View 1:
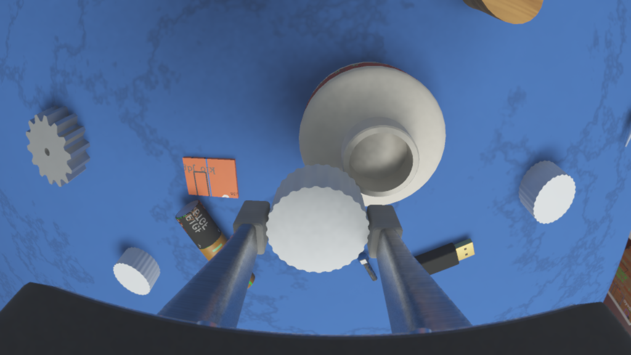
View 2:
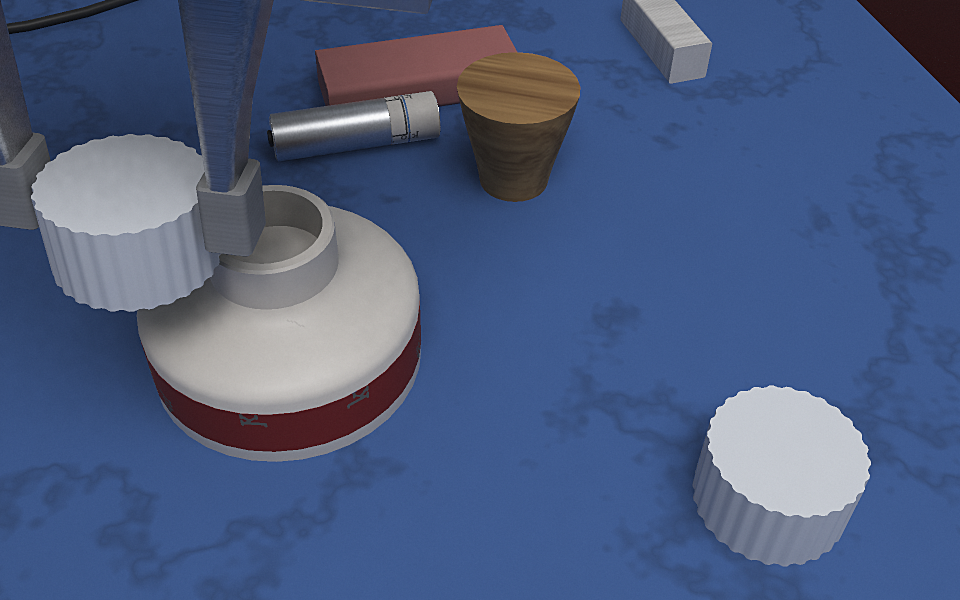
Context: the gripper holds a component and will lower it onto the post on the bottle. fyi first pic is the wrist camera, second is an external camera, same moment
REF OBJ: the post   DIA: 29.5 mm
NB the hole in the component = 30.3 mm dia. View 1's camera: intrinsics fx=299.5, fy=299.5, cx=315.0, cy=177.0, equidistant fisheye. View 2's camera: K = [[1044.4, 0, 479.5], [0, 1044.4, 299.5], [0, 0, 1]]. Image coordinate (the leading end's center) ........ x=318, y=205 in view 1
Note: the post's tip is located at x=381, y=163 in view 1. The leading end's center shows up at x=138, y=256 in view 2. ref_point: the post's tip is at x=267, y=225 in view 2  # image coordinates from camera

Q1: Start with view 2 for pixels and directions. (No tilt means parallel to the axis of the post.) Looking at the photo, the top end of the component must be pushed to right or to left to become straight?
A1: left

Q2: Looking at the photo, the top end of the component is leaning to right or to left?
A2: right

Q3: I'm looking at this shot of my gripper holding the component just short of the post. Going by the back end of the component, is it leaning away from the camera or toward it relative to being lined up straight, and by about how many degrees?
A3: Away from the camera, 3.2°

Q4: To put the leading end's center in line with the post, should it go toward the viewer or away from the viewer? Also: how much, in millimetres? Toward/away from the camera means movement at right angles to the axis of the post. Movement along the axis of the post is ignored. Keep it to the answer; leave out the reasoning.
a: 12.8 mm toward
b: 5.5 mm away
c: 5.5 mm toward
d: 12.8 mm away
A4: b

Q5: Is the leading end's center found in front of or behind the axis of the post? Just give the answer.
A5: in front

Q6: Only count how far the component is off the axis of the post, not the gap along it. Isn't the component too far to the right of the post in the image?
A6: No

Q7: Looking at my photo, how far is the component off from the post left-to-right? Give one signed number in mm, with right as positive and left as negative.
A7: -27.9 mm
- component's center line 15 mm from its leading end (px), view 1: x=317, y=226
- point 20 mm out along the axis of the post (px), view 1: x=390, y=190
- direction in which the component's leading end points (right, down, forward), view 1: [0.03, -0.39, 0.92]
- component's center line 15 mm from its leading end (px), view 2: x=126, y=198
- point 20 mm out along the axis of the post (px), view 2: x=255, y=154
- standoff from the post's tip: 3.7 mm
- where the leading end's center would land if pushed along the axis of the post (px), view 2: x=142, y=269
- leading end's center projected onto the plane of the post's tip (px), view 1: x=319, y=200
